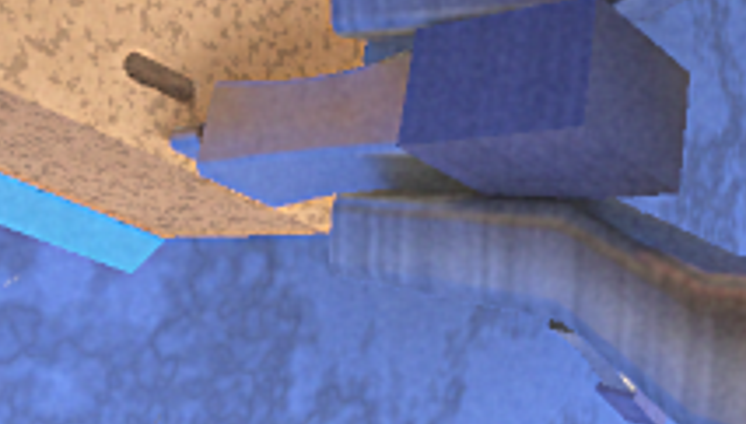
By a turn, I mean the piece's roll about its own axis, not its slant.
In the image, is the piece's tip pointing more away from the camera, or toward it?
away
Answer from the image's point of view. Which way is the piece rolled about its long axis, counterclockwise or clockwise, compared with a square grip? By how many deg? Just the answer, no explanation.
21° clockwise
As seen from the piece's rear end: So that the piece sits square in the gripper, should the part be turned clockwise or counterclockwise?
counterclockwise
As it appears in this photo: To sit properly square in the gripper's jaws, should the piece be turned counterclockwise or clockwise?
counterclockwise
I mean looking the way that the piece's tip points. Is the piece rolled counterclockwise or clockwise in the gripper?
clockwise
